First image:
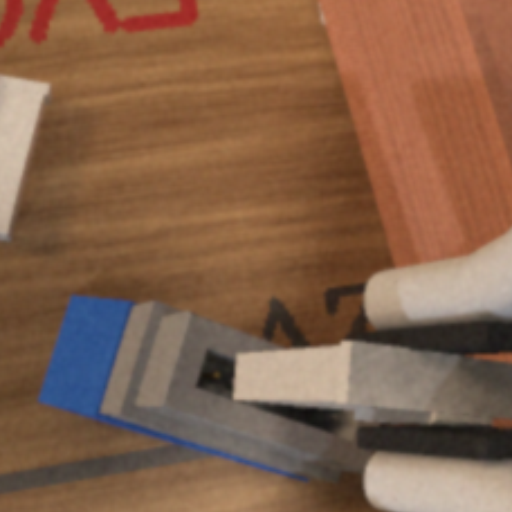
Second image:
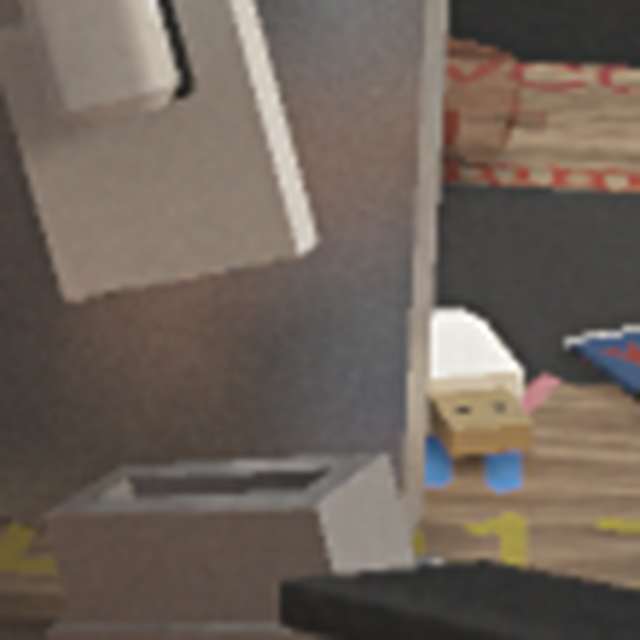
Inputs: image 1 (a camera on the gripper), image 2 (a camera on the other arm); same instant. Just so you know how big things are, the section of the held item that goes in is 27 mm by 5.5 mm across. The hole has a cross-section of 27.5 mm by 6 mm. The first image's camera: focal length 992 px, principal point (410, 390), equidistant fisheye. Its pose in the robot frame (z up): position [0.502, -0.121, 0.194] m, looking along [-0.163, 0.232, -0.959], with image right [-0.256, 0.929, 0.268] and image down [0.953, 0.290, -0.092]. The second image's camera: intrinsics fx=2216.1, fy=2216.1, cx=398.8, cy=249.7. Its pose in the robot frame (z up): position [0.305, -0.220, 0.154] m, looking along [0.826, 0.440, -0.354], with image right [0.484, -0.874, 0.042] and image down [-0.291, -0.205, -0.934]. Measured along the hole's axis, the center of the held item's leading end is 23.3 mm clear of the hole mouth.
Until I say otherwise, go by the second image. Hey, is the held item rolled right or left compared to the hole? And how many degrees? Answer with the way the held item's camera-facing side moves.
right, 13°
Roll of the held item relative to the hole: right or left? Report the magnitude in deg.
right, 13°
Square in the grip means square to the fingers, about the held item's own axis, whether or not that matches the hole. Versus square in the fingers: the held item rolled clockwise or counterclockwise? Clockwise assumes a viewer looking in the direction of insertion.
clockwise
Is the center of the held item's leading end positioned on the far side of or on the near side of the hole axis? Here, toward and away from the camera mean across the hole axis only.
near side
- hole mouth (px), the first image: (282, 396)
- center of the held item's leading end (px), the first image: (330, 386)
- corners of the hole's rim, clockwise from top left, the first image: (207, 348), (362, 404), (352, 440), (195, 387)
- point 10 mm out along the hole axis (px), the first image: (312, 396)
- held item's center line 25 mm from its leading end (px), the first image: (444, 385)
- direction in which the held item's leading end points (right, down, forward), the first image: [-0.56, 0.00, 0.83]
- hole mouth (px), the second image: (212, 484)
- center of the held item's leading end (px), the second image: (190, 273)
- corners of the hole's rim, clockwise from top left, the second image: (95, 498), (128, 478), (333, 469), (303, 490)
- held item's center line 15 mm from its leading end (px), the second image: (151, 134)
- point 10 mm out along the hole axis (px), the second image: (189, 396)
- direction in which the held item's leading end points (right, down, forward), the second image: [0.25, 0.95, 0.20]
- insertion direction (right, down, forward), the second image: [0.23, 0.95, 0.20]
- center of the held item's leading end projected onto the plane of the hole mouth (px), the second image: (244, 483)
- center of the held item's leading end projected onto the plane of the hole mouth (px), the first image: (257, 387)
